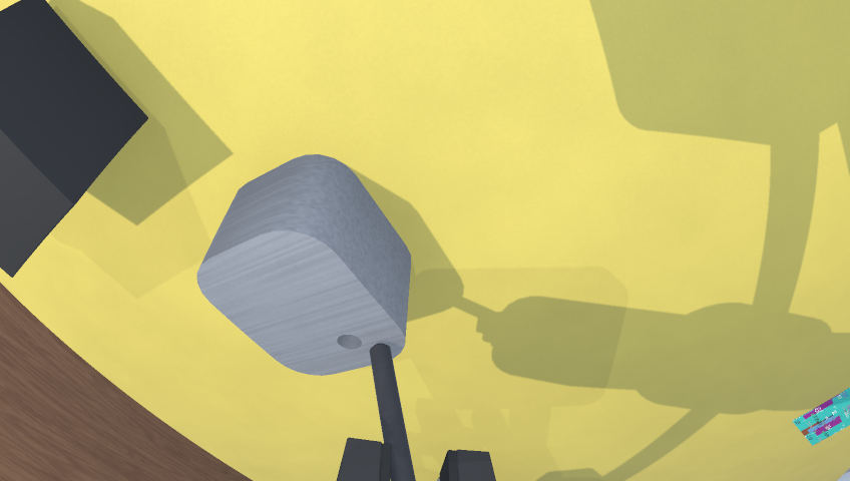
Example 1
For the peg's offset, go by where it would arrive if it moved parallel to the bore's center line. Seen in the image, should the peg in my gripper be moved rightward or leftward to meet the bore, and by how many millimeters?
Leftward, 8.1 mm
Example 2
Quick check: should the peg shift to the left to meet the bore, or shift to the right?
It should shift to the left.
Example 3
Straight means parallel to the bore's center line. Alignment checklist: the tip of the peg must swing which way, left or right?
right
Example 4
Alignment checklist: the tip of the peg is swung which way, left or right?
left
